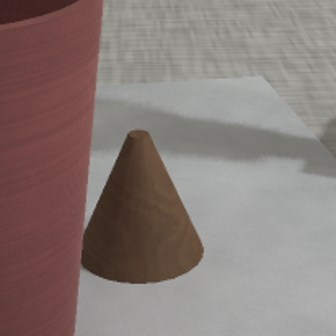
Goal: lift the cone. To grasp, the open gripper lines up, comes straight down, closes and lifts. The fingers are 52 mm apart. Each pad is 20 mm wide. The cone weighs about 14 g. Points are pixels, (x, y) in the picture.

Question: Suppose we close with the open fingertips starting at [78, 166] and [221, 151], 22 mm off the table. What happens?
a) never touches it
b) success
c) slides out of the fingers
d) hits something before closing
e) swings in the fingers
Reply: a
